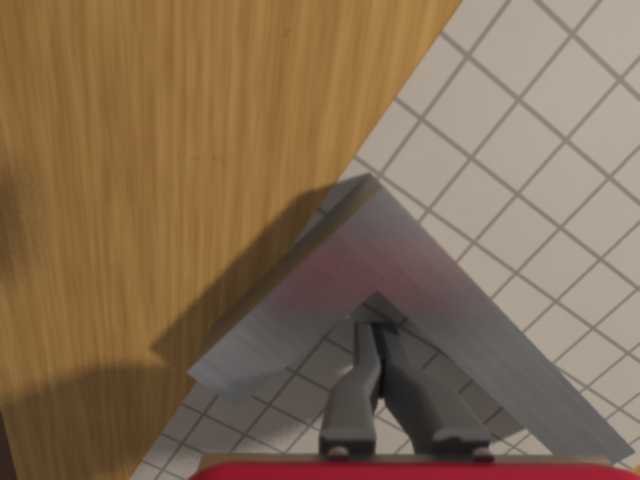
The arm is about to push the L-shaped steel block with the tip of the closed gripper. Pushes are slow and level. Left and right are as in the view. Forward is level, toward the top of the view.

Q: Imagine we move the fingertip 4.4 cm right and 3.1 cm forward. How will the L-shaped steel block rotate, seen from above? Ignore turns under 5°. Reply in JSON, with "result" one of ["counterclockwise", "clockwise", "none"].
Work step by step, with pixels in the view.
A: The push goes from [372, 342] to [494, 274].
In the view, it goes mostly right.
The center of mass is at [419, 327]. Projected to the push's height, it's at [414, 317].
The push's line passes through the center of mass.
Pushing right, through the center of mass, slides it with almost no turn.
Answer: {"result": "none"}

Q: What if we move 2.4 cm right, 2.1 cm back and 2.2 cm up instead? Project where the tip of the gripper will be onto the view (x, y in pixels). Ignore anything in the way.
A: [443, 428]
